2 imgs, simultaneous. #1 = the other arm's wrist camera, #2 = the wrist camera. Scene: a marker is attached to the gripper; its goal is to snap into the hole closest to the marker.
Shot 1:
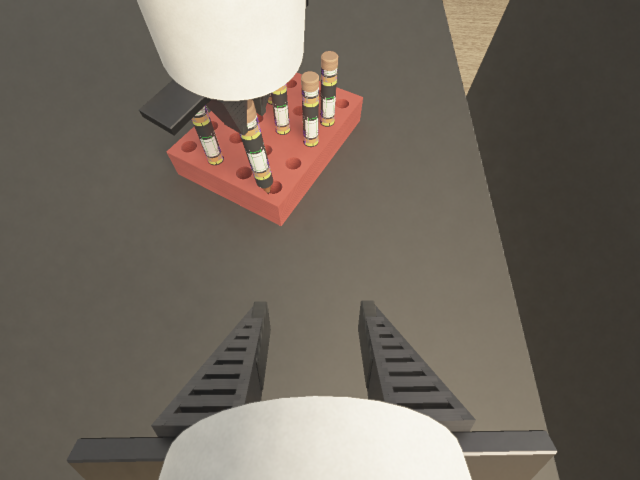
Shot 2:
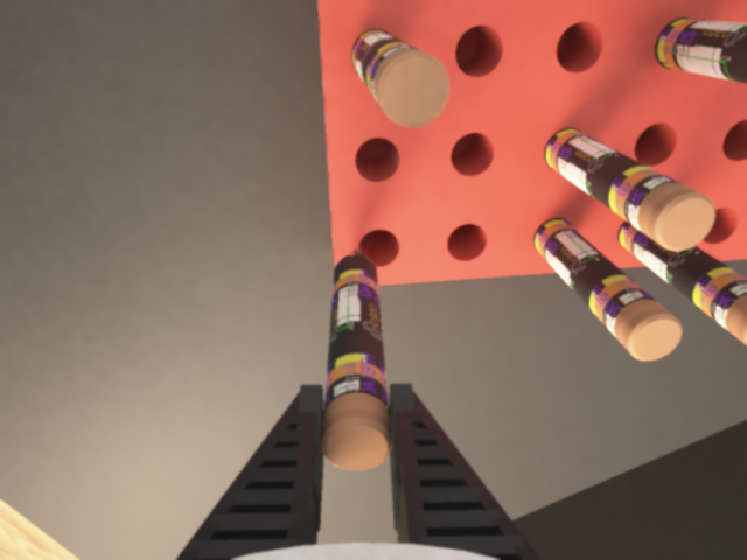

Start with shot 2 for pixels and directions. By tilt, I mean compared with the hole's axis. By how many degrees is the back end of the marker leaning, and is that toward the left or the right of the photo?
4°, toward the left.
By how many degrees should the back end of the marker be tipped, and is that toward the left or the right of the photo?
4°, toward the right.
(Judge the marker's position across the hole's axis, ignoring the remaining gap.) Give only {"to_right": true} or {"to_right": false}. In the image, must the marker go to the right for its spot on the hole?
{"to_right": true}
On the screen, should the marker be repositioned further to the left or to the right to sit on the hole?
It should be repositioned further to the right.
